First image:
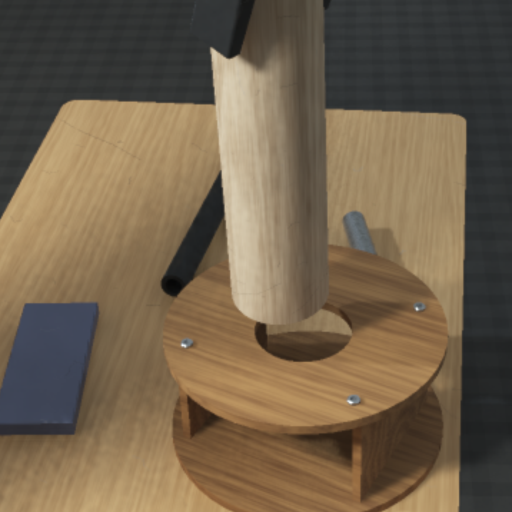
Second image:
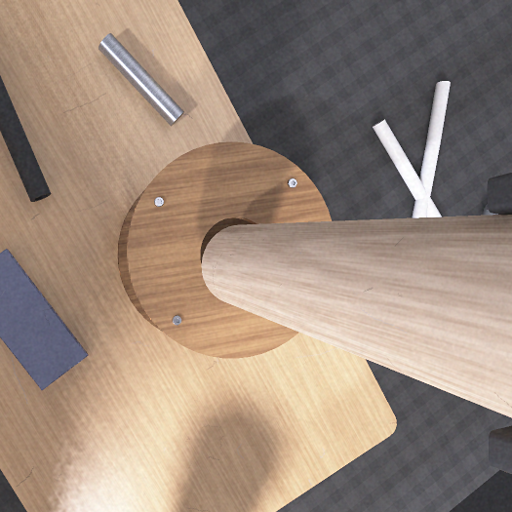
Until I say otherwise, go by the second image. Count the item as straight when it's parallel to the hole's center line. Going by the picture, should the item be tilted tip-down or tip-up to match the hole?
tip-down

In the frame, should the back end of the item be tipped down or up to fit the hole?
up

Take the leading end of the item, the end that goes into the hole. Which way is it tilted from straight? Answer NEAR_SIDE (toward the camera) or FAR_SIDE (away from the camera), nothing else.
NEAR_SIDE

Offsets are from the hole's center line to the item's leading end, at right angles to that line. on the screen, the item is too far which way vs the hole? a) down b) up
a

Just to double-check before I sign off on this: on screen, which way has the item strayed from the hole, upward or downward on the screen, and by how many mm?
Downward, 4.2 mm

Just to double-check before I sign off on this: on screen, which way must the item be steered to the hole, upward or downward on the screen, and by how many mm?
Upward, 4.2 mm

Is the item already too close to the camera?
Yes

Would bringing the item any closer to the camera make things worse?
Yes

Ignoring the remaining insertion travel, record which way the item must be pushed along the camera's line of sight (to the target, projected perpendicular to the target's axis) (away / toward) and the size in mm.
Away, 5.9 mm
